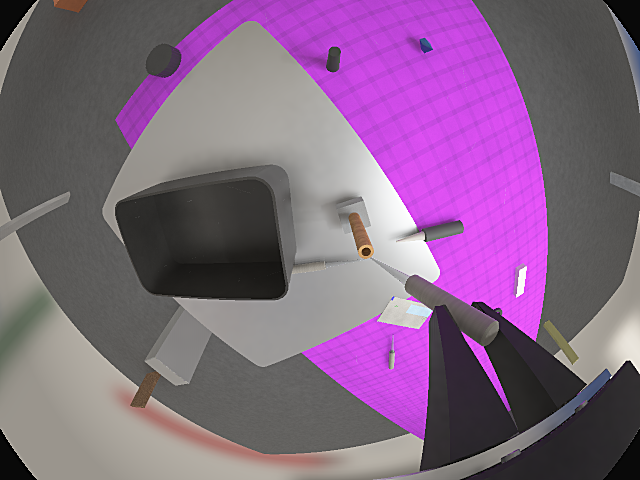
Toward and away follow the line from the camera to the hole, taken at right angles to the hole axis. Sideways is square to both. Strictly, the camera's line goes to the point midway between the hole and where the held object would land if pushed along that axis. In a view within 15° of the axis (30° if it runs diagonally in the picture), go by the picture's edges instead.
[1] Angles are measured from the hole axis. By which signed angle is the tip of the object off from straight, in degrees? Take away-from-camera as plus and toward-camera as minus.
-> +6°

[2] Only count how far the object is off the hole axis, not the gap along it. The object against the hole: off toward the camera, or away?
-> toward the camera

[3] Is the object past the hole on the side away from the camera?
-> No

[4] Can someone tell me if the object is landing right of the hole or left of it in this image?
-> It's landing right of it.

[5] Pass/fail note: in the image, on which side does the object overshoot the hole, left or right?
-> Right

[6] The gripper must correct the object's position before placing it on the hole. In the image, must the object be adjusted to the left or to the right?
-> To the left

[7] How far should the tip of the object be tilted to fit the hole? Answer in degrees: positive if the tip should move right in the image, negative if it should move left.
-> +19°

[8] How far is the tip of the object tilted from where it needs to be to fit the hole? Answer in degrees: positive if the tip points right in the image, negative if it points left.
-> -19°
